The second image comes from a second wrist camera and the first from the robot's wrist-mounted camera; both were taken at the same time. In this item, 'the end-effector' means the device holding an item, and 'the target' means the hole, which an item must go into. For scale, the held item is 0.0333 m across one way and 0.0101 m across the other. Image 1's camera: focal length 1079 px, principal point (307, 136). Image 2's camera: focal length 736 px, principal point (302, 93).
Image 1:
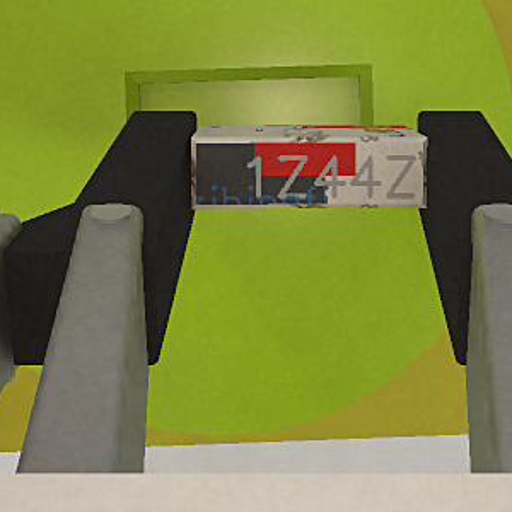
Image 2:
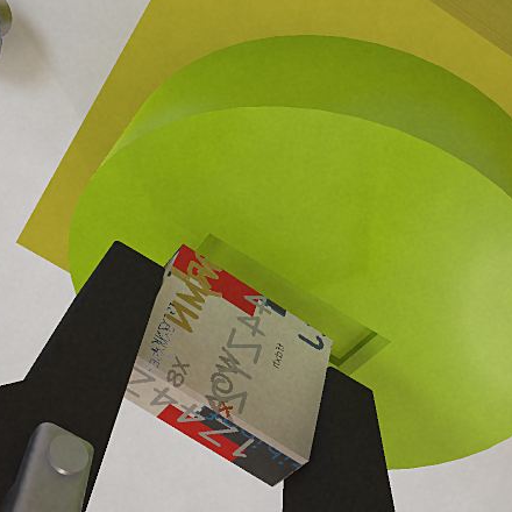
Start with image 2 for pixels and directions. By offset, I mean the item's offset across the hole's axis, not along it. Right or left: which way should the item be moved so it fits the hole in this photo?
right

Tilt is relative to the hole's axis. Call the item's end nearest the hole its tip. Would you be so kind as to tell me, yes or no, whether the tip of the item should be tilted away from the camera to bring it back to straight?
No

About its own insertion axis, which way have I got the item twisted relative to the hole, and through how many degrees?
Clockwise, through 2 degrees.

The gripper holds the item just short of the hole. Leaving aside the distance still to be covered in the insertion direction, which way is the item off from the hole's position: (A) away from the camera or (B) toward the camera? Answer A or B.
B

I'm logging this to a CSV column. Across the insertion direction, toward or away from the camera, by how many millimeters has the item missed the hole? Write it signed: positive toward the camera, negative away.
8.1
